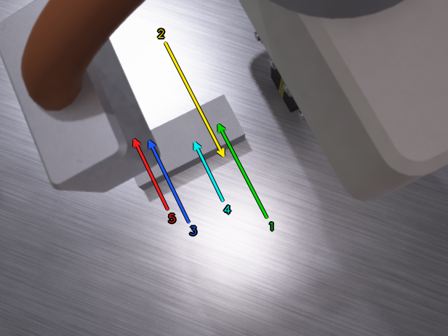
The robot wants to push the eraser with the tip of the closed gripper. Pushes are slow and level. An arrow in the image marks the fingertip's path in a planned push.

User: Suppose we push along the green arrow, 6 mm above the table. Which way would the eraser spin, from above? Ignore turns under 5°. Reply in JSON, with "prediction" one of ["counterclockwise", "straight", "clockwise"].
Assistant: {"prediction": "counterclockwise"}

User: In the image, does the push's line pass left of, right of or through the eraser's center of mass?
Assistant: Right of it

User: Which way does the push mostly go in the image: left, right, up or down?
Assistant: up
